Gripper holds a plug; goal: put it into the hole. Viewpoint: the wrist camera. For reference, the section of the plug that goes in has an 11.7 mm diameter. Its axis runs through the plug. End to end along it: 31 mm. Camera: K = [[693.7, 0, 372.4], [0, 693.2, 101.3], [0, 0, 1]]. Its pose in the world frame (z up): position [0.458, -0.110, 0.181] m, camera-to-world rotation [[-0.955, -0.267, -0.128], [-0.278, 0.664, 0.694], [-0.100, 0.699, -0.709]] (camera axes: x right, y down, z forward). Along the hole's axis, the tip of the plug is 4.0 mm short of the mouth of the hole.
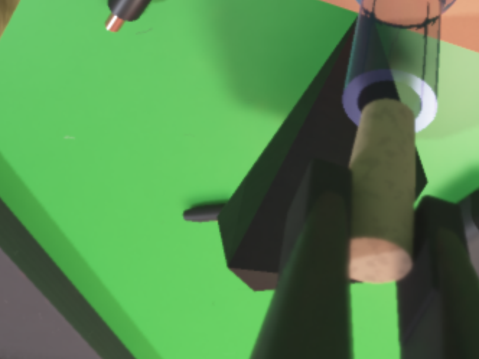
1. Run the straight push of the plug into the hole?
Yes. It's lined up and straight, so guide it straight in.
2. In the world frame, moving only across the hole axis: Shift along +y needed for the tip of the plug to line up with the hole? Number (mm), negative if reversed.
0
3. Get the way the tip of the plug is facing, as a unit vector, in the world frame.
[0.00, 0.00, -1.00]
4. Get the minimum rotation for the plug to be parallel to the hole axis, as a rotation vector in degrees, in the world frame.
[0, 0, 0]
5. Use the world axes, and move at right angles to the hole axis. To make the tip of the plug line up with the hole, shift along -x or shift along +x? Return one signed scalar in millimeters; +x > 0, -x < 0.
0
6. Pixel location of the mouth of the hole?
(389,104)
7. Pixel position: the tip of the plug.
(388,118)
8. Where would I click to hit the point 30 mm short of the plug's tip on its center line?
(371,257)
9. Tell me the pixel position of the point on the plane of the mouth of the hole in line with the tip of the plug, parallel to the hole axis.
(390,103)
